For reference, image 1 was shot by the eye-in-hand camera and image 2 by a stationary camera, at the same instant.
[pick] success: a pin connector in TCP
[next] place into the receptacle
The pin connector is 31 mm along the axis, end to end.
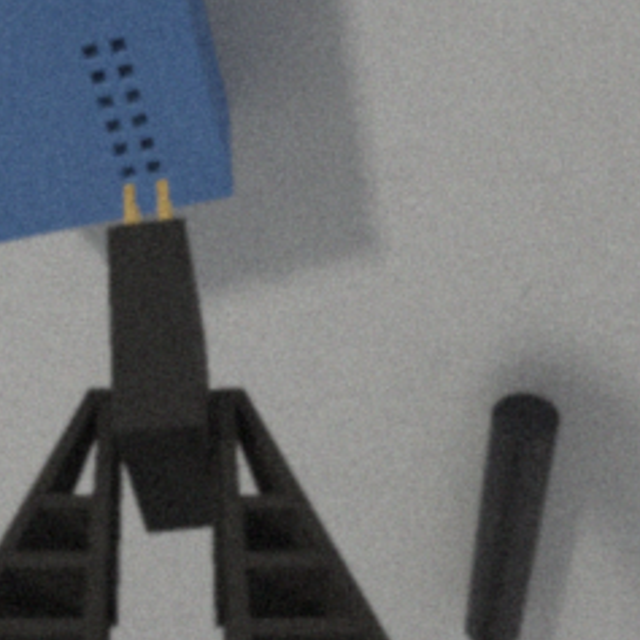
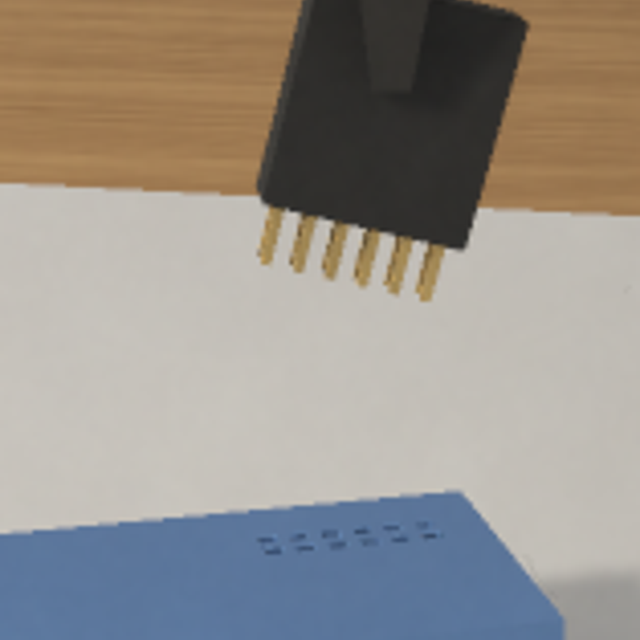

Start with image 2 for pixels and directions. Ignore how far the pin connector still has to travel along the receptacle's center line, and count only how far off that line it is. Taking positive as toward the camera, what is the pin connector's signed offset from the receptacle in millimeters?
-4.6 mm

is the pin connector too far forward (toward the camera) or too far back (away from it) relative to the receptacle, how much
too far back, 4.6 mm

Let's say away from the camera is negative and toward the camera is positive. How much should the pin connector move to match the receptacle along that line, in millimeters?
+4.6 mm

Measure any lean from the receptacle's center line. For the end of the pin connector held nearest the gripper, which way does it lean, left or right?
right

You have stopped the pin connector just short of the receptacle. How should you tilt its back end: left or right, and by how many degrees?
Left, 15.6°

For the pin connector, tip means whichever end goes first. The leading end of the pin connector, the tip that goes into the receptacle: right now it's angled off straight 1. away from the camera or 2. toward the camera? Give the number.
2
